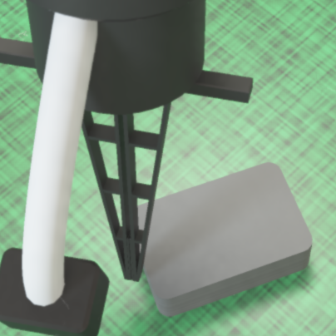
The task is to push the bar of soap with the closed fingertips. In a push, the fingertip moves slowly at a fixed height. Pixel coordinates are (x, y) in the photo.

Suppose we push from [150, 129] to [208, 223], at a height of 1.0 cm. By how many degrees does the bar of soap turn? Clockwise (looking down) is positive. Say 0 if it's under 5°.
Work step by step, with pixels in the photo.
In the photo, it goes mostly down.
The center of mass is at [219, 238].
The push's line passes through the center of mass.
Pushing down, through the center of mass, slides it with almost no turn.
Answer: 0
